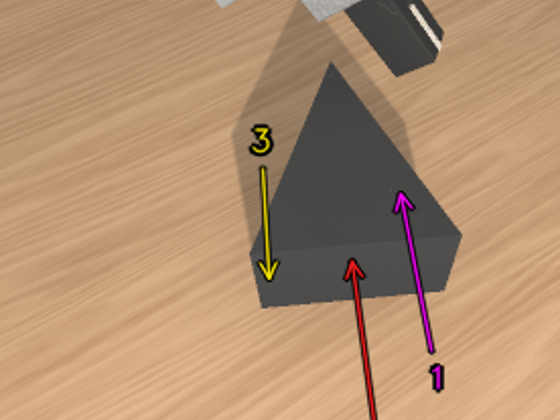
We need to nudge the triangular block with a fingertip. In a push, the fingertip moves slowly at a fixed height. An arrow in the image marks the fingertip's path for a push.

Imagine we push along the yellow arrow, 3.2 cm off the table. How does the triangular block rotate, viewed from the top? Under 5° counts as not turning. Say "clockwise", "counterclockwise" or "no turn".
counterclockwise
